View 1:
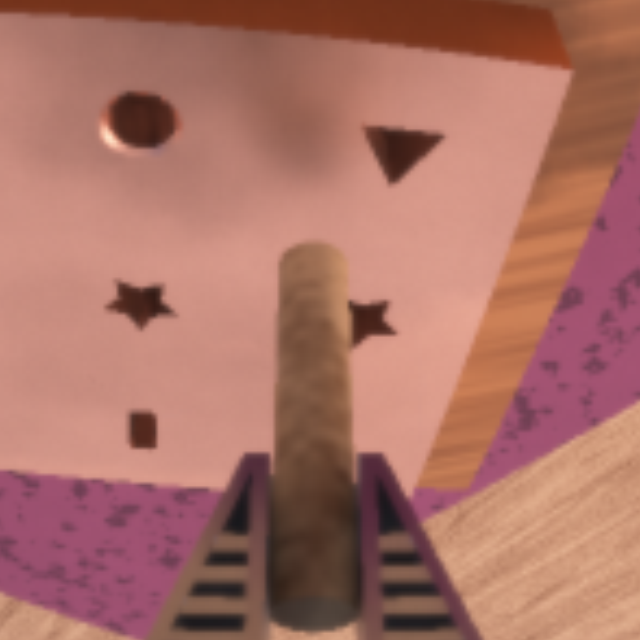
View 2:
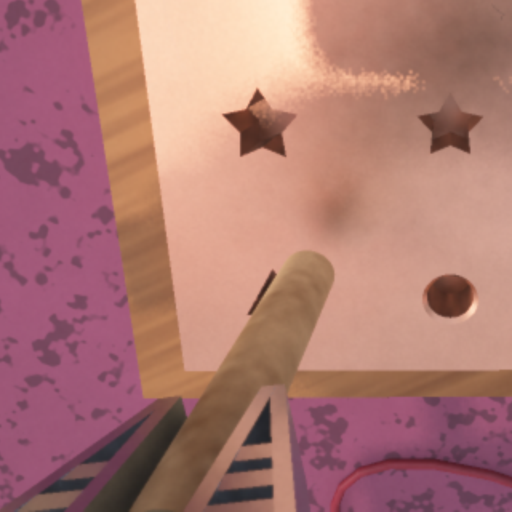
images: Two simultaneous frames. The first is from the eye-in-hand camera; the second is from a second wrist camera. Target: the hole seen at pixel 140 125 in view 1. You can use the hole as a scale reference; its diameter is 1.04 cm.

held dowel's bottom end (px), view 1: (313, 265)
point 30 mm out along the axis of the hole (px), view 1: (110, 272)
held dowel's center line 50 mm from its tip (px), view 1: (313, 576)
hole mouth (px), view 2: (450, 299)
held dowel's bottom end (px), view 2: (308, 274)
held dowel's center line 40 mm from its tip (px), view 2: (226, 433)
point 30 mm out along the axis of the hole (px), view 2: (448, 394)
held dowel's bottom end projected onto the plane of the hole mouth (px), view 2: (323, 244)
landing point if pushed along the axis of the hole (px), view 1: (313, 207)
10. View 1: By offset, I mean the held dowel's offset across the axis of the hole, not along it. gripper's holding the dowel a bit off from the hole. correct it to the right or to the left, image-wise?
to the left
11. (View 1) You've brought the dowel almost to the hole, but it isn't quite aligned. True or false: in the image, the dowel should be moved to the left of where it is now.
True
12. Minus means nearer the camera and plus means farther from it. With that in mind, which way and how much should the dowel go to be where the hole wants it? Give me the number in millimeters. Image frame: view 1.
-13.0 mm
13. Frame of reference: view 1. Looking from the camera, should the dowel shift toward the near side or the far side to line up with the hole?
Near side
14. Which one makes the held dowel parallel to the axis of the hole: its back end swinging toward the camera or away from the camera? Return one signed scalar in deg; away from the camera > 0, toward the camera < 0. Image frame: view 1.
0
